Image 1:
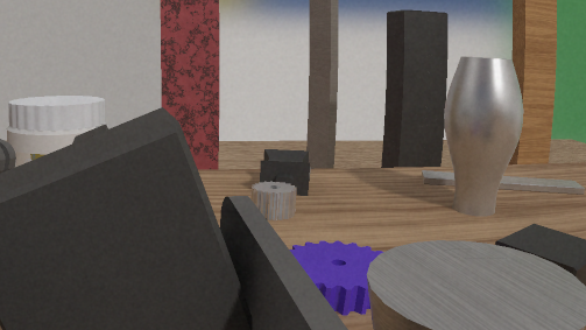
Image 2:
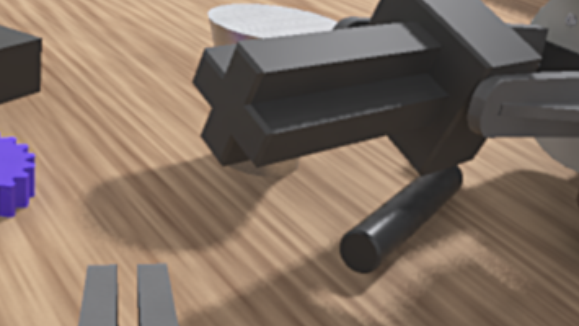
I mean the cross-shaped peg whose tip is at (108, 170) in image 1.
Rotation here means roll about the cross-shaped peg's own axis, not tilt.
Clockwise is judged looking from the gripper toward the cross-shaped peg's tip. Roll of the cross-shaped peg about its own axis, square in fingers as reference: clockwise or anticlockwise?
anticlockwise
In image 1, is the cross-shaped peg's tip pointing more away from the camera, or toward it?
away
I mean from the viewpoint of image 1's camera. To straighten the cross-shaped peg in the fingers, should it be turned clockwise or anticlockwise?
clockwise
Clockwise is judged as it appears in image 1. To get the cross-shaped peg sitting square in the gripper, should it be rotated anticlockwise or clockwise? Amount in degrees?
clockwise, 21.5°
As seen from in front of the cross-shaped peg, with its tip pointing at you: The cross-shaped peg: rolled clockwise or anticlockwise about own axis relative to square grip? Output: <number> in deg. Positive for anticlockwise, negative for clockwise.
-21.5
